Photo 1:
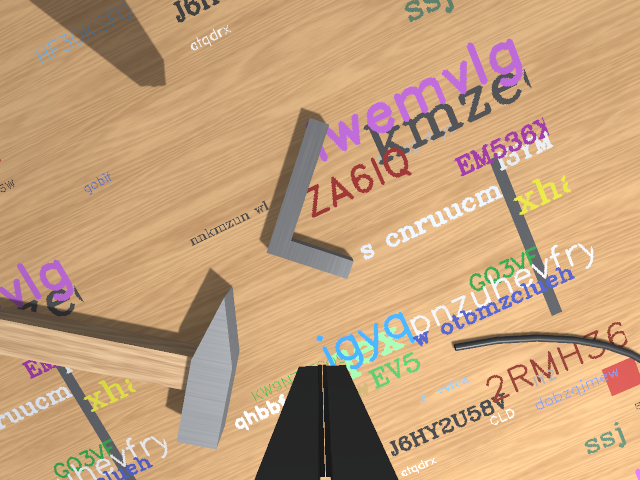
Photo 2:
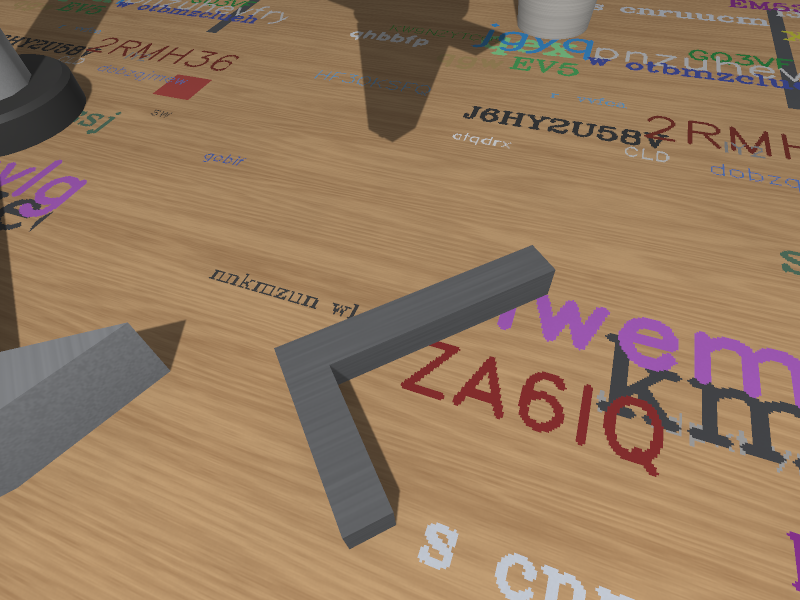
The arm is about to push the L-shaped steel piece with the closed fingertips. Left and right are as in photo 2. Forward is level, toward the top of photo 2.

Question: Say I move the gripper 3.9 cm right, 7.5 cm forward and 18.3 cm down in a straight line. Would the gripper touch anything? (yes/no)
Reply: no
